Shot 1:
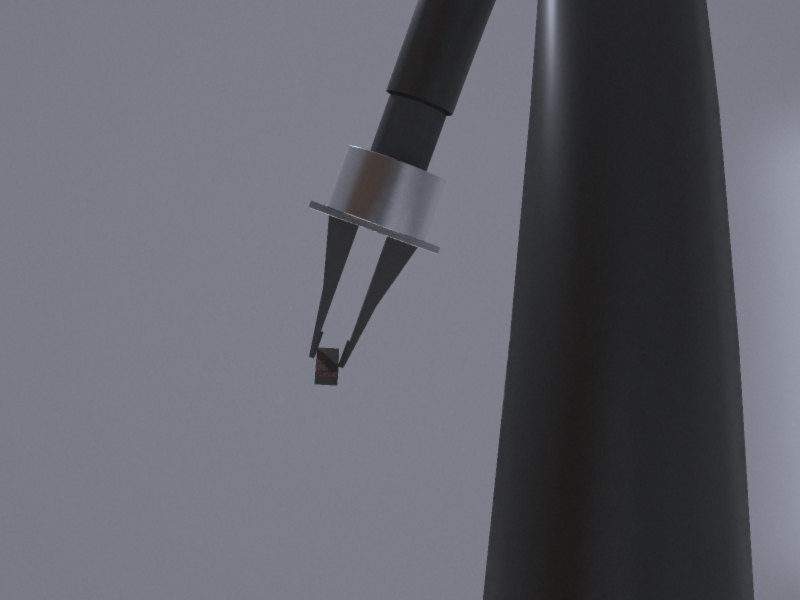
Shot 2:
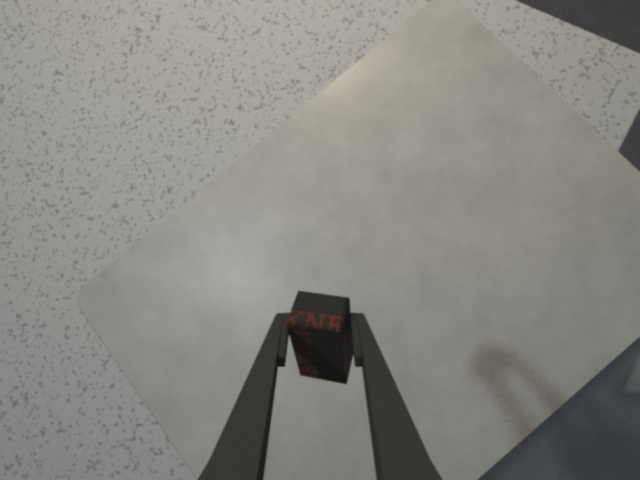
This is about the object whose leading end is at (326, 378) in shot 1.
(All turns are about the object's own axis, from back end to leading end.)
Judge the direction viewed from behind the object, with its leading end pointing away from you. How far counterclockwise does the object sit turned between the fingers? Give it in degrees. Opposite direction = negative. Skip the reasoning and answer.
-14
